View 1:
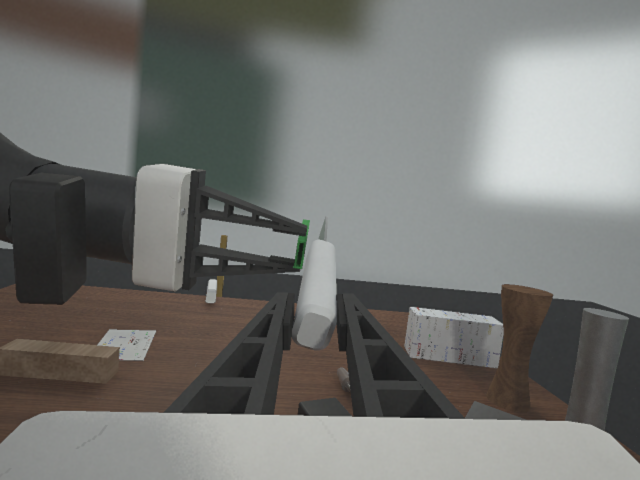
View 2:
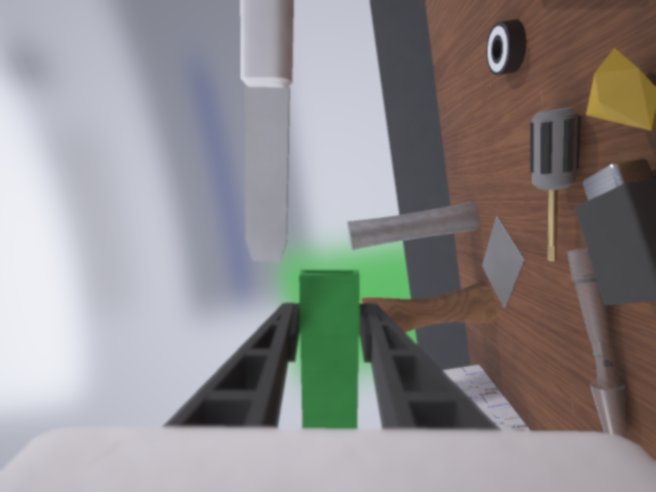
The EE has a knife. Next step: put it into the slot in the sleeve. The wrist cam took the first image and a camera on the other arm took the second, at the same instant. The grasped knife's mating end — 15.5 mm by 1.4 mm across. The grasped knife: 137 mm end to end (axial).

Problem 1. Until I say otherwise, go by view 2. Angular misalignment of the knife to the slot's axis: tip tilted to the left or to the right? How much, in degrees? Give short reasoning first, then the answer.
Tip at (266, 261)
50 mm back along its center line: (266, 121)
If it were straight, that would be at (260, 121)
The difference has a component of 6.5 px to the right
At about 2.91 px/mm, that's 6.5 / 2.91 = 2.2 mm
Its rear end leans asin(2.2 / 50) = 3° that way, so its tip points to the left
Answer: left, 3 degrees

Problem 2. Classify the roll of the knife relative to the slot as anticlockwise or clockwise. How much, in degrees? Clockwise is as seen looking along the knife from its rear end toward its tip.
clockwise, 9 degrees

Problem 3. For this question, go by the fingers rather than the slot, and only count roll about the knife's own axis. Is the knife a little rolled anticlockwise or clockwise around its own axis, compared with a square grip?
clockwise

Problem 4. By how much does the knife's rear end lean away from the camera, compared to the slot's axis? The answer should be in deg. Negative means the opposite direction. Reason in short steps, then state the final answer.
If it were straight, the knife would be seen about 75° from end-on
It's seen about 74° from end-on
Its rear end leans 75 - 74 = 1° nearer to the camera, so its tip points further from the camera
Answer: -1

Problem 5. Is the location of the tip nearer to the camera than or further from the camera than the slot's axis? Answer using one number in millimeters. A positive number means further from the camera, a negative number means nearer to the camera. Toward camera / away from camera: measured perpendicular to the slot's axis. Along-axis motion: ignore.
+14.4

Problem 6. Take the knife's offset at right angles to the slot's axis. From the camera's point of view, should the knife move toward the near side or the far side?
Toward the near side.
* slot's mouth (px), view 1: (299, 254)
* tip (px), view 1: (323, 224)
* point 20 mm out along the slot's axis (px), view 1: (298, 263)
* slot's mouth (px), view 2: (329, 271)
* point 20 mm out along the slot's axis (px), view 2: (329, 213)
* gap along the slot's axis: 0.4 mm
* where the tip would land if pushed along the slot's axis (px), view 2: (266, 262)
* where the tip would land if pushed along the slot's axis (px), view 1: (323, 224)

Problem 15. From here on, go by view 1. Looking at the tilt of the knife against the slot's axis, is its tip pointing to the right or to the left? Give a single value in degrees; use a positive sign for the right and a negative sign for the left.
+1
